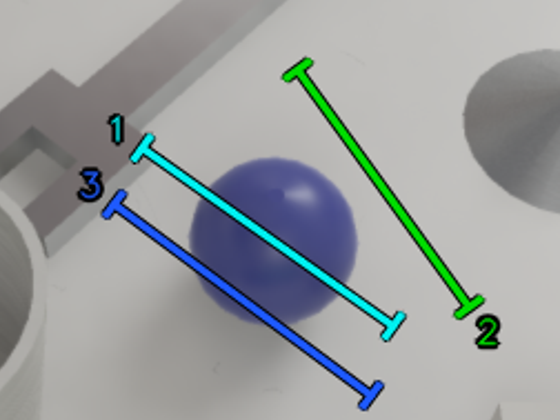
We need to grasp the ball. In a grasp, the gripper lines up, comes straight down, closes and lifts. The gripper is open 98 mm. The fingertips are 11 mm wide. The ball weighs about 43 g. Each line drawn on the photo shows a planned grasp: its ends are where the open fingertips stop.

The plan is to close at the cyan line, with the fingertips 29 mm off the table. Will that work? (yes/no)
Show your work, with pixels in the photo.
Open fingertips: (142, 148) and (393, 326)
Way in: clear.
The fingers overlap it by 23 mm from their tips.
Width at the pads: 50 mm
Once gripped, the pads press on it about 10° from head-on.
Weight: about 43 g
Center of mass: (272, 241), 1 mm horizontally from the middle of where it's gripped
The pads can hold that.
Answer: yes
